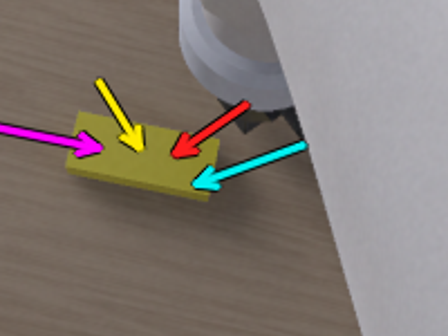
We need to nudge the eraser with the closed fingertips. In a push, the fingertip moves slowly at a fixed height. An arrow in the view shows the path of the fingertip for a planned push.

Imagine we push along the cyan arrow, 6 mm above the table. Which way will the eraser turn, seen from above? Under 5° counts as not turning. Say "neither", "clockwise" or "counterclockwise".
clockwise
